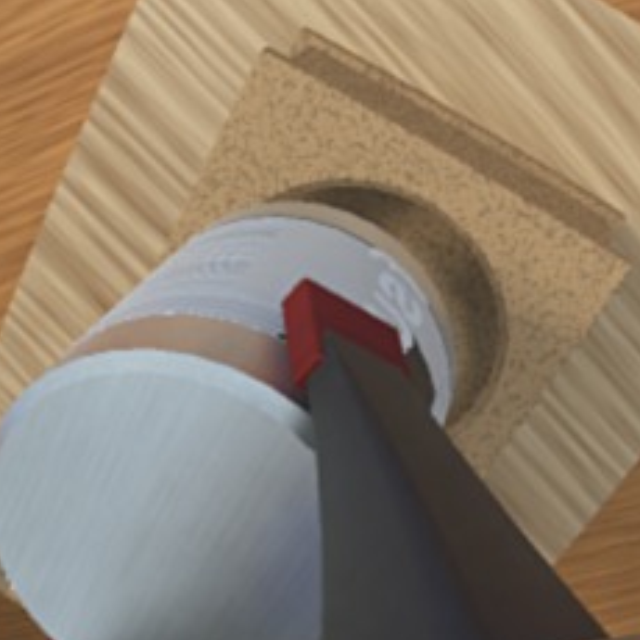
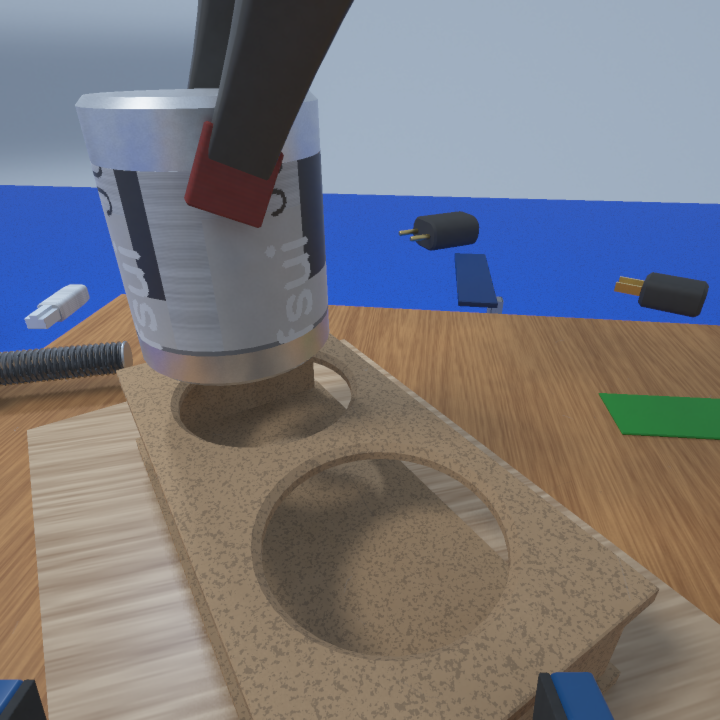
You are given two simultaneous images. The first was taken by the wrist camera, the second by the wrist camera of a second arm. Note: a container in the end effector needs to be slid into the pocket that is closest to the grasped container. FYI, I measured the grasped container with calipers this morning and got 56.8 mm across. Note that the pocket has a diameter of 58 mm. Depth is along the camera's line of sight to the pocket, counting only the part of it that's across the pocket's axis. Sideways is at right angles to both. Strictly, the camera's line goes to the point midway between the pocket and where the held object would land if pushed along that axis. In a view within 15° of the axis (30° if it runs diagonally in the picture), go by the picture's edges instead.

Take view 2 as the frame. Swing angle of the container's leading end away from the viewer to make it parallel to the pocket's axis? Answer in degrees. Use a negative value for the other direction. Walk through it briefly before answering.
Leading end at (239, 339)
50 mm back along its center line: (213, 172)
If it were straight, that would be at (216, 172)
The difference has a component of 0.3 px toward the viewer
At about 0.61 px/mm, that's 0.3 / 0.61 = 0.5 mm
Its tail end leans asin(0.5 / 50) = 1° that way, so its leading end points away from the viewer
Final answer: -1
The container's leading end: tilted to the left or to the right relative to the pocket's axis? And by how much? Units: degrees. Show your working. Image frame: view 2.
Leading end at (239, 339)
50 mm back along its center line: (213, 172)
If it were straight, that would be at (216, 172)
The difference has a component of 2.7 px to the left
At about 3.9 px/mm, that's 2.7 / 3.9 = 0.7 mm
Its tail end leans asin(0.7 / 50) = 1° that way, so its leading end points to the right
Final answer: Right, 1°
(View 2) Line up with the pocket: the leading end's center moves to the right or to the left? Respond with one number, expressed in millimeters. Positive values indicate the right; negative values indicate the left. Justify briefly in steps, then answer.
Leading end at (239, 339), pocket at (266, 388)
Gap along the axis ≈ 20.1 mm
Pushed straight in, it lands at (246, 392)
Its miss has a component of 19.9 px to the left
Scale that way ≈ 3.03 px/mm
Offset = 19.9 / 3.03 = 6.6 mm
Final answer: 6.6
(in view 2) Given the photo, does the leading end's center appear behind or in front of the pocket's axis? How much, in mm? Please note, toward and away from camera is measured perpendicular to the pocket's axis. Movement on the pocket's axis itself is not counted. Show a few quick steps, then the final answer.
View 2: leading end at (239, 339), pocket at (266, 388)
View 1: leading end at (302, 349), pocket at (352, 329)
Let g be the gap along the axis, d the offset away from view 2's camera, and s the offset to the right in view 2
s ≈ -6.6 mm
In view 2 it looks 16.3 mm out along the axis: 0.84 g + 0.54 d + 0.01 s = 16.3
In view 1 it looks 7.2 mm out along the axis: 0.42 g - 0.84 d + 0.34 s = 7.2
Solving: g = 20.2 mm, d = -1.1 mm
Final answer: In front, 1.1 mm
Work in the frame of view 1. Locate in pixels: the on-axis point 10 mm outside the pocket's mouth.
(342, 349)
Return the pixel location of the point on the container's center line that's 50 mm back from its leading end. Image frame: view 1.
(215, 486)
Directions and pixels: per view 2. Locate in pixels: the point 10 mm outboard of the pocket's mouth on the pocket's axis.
(263, 362)
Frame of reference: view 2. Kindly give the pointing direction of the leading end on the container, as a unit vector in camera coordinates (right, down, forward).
[0.01, 0.86, 0.51]
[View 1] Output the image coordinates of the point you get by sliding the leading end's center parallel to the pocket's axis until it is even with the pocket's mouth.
(326, 309)
